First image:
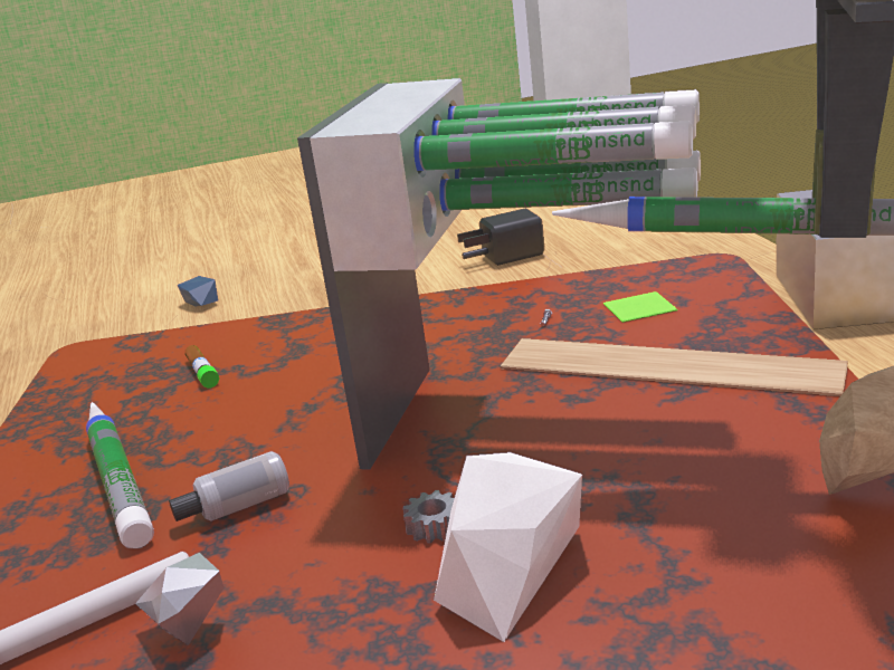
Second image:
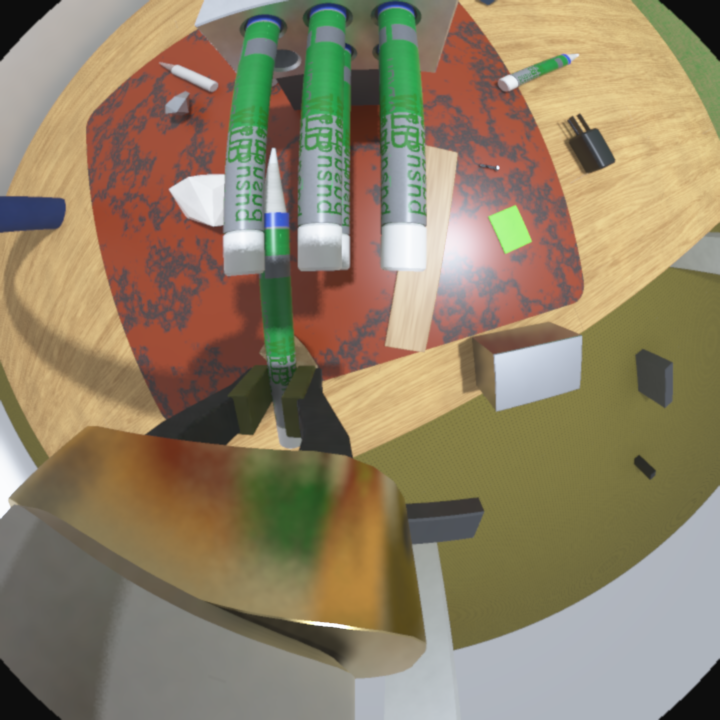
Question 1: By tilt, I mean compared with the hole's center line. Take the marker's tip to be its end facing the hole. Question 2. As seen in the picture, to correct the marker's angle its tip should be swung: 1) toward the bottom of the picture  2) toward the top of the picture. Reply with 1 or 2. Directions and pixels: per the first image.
1
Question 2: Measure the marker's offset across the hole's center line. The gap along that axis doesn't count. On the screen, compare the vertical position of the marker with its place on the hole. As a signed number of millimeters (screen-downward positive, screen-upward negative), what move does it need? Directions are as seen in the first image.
-1 mm
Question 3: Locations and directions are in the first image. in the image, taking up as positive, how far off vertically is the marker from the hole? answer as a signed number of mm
-1 mm
